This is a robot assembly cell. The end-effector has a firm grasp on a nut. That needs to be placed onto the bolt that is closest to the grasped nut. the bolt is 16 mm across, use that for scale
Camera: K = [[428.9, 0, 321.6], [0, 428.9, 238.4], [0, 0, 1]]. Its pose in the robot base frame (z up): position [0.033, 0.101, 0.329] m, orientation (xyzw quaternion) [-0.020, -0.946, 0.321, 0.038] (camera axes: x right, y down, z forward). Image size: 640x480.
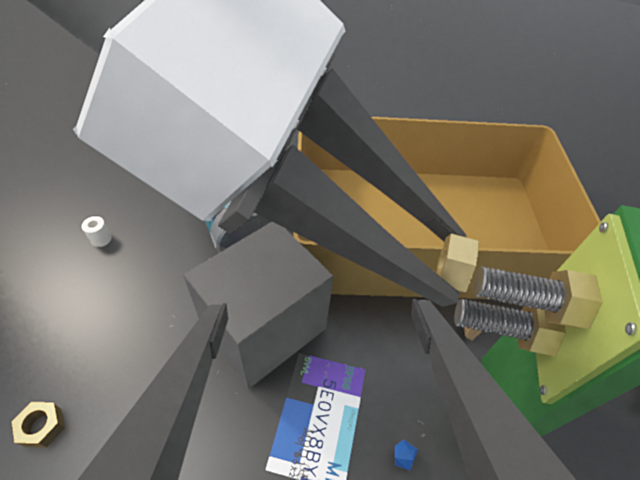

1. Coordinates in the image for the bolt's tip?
(478, 281)
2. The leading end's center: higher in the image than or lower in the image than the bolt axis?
higher
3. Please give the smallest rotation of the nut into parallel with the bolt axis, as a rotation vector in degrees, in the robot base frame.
[0, -1, 6]
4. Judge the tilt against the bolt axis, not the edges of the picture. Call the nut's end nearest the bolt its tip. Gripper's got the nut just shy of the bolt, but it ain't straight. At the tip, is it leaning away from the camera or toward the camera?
Toward
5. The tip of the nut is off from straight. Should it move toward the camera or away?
away
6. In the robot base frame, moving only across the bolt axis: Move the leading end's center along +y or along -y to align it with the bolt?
+y
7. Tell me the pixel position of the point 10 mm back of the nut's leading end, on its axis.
(449, 262)
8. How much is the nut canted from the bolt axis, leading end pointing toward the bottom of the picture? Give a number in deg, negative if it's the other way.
4.0
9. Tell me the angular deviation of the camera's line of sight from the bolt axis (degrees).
73.5 degrees
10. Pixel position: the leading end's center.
(469, 267)
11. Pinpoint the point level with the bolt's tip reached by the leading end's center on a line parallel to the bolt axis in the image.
(480, 269)
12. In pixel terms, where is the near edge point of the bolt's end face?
(483, 282)
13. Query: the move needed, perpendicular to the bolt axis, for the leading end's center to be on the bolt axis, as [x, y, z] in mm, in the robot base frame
[1.3, 4.8, -3.2]
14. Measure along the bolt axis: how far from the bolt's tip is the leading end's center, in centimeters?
0.6 cm
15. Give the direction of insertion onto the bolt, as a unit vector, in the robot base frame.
[-0.97, 0.26, 0.00]
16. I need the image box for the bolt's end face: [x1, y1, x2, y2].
[473, 266, 484, 295]
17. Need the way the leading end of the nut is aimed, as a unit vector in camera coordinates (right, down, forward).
[0.96, 0.26, -0.14]
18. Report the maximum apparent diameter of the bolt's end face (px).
29 px
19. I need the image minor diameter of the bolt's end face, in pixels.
9 px
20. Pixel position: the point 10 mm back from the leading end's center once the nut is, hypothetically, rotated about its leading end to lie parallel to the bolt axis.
(449, 263)
